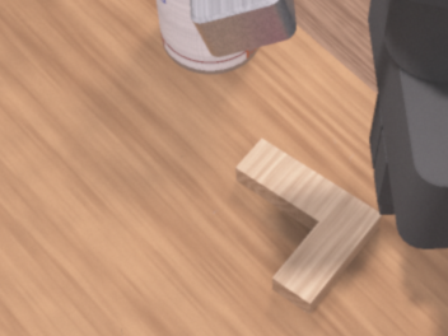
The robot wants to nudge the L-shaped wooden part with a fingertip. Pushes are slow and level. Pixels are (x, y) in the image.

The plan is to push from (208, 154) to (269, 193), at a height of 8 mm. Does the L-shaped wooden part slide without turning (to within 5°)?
Yes.
